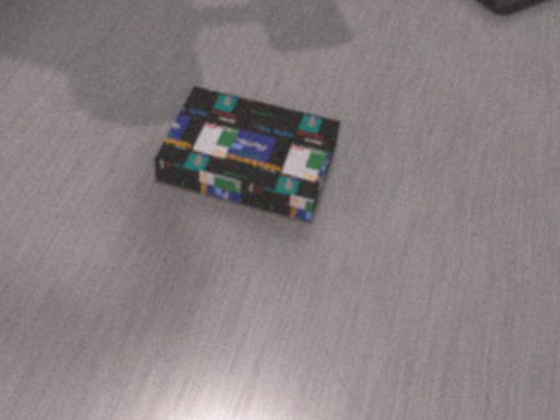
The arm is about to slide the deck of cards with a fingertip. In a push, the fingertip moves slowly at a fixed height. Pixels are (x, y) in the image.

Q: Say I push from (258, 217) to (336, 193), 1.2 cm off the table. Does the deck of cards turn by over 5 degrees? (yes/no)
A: yes
